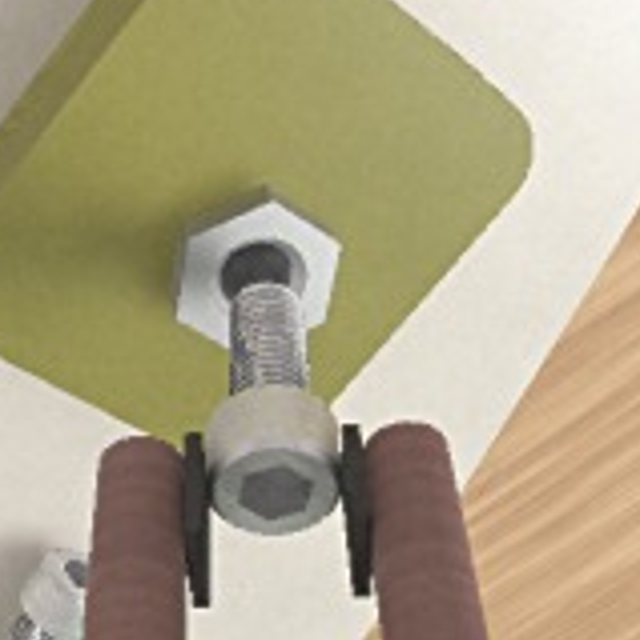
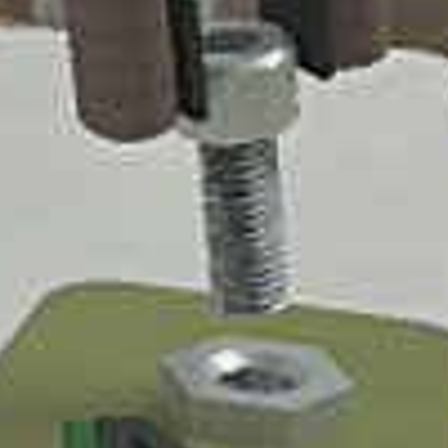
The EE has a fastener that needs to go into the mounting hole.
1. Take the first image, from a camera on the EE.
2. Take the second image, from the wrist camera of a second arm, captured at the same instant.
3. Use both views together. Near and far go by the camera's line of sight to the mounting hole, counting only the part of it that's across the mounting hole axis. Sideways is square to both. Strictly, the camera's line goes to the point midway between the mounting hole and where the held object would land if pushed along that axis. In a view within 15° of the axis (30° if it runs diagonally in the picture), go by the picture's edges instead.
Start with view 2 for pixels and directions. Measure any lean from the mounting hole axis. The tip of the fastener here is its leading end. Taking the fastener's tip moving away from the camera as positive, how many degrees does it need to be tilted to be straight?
-10.0°
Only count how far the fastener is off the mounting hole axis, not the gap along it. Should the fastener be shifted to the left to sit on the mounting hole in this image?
No
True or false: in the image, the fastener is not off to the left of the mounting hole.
False
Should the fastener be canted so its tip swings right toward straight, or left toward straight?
Left
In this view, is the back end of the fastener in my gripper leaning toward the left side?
Yes
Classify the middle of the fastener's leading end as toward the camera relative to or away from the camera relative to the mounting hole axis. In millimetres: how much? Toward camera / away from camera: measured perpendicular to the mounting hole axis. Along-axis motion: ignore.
0 mm
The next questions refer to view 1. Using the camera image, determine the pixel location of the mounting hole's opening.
(258,282)
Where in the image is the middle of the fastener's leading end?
(265,311)
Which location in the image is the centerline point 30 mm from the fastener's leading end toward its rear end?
(273,463)
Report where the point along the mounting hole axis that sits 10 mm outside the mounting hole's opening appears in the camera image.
(276,318)
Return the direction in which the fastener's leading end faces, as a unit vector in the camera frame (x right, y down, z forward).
[-0.07, -0.58, 0.81]
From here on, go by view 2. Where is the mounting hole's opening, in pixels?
(257,371)
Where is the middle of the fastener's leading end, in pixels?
(250,300)
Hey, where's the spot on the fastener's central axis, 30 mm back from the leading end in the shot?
(231,80)
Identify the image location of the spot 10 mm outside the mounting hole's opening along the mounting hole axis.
(263,297)
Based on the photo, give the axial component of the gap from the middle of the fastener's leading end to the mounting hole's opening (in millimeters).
9 mm
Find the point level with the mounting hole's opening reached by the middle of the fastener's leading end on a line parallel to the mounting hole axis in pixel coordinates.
(244,369)
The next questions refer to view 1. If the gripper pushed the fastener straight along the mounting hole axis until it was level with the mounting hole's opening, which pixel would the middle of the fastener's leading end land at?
(249,276)
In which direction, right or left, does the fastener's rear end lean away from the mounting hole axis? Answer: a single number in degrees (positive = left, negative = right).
12.8
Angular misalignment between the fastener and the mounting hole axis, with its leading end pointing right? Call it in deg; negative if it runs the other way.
12.8
